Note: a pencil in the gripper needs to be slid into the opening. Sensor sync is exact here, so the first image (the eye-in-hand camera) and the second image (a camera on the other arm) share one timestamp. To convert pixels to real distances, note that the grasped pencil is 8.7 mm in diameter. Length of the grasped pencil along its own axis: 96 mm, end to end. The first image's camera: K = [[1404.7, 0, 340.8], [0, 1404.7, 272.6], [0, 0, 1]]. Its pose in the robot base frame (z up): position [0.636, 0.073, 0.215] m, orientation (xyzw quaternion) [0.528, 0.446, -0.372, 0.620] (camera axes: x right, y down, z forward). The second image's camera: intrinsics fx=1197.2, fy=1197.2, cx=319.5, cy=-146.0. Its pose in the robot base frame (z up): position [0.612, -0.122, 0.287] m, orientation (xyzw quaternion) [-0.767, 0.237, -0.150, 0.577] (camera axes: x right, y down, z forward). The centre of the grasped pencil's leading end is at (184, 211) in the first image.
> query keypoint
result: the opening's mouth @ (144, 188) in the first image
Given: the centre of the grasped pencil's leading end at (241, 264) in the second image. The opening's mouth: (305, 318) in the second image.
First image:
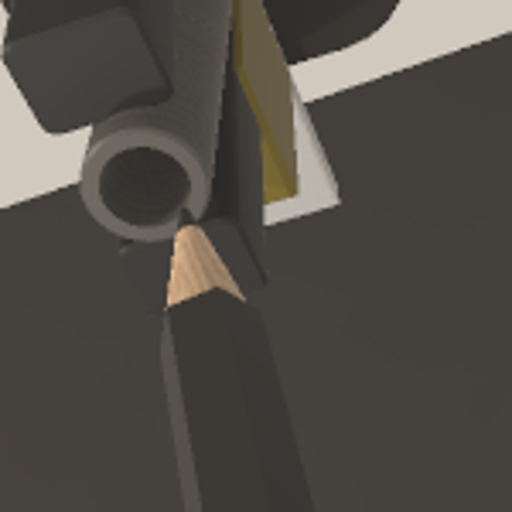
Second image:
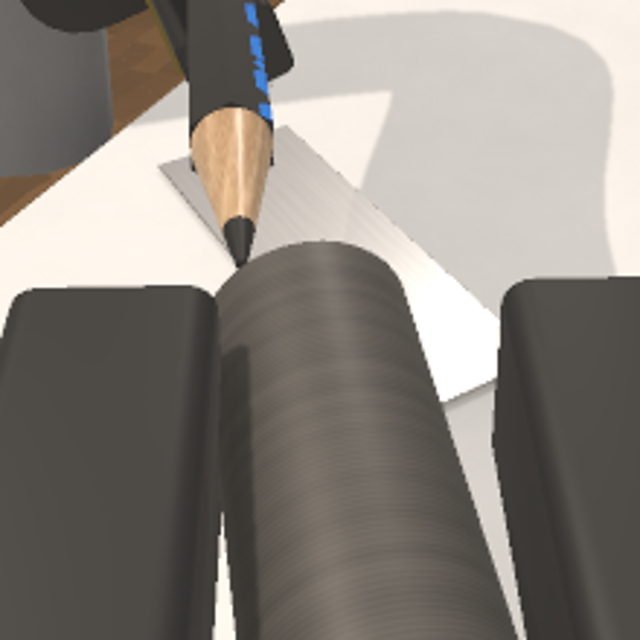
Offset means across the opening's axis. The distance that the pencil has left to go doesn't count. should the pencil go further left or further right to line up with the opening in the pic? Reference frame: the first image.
further left

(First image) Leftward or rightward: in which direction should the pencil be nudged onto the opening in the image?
Leftward

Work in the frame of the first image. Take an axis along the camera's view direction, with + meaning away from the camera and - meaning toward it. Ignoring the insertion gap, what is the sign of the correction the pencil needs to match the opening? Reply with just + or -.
+

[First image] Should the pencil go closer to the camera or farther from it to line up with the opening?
Farther

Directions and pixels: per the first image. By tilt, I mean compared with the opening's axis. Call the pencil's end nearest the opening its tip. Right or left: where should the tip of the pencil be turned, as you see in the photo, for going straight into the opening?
right

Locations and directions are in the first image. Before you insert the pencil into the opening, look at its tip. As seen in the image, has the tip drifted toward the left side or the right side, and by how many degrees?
The left side, 10 degrees
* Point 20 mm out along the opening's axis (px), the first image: (122, 301)
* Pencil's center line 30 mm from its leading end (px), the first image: (229, 419)
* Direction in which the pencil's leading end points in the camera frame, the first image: [-0.20, -0.54, 0.82]
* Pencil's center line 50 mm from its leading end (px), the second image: (221, 18)
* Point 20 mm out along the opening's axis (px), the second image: (264, 129)
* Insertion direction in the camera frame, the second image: [0.17, 0.39, -0.90]
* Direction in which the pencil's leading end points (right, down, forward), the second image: [0.11, 0.23, -0.97]
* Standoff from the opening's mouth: 12 mm
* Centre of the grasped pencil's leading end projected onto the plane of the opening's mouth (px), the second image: (263, 399)
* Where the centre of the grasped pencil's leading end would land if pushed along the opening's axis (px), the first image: (193, 145)

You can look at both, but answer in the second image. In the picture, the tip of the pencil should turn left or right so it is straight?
right
